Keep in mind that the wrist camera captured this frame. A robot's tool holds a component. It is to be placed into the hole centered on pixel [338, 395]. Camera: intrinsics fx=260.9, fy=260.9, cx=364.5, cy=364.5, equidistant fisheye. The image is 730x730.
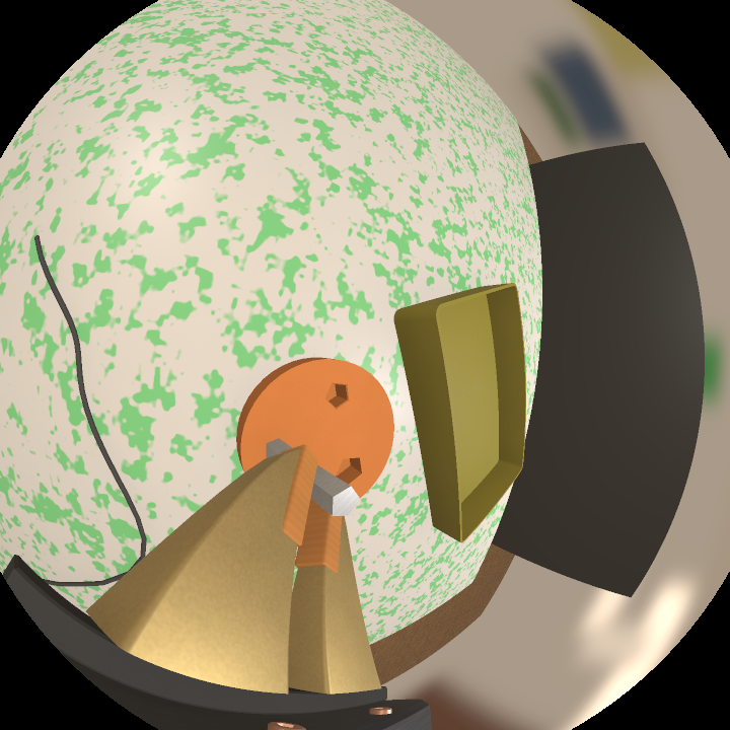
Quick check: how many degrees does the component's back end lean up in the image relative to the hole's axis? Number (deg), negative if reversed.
1
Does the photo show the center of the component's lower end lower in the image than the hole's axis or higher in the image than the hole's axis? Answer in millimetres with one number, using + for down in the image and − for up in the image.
20.7
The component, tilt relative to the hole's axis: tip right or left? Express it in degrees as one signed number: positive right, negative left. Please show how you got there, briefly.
Tip at [275, 449]
50 mm back along its center line: [342, 500]
If it were straight, that would be at [325, 510]
The difference has a component of 19.3 px right
At about 3.18 px/mm, that's 19.3 / 3.18 = 6.1 mm
Its back end leans asin(6.1 / 50) = 7° that way, so its tip points left
Answer: -7
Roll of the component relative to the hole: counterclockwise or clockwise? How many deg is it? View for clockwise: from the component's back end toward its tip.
counterclockwise, 21 deg
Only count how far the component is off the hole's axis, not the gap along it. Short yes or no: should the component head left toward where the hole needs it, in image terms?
No
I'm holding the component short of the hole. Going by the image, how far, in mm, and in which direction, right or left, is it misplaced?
34.3 mm, left
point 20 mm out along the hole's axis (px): [360, 403]
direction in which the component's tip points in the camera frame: [-0.66, -0.05, 0.75]
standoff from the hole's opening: 2.9 mm
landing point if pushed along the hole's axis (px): [273, 447]
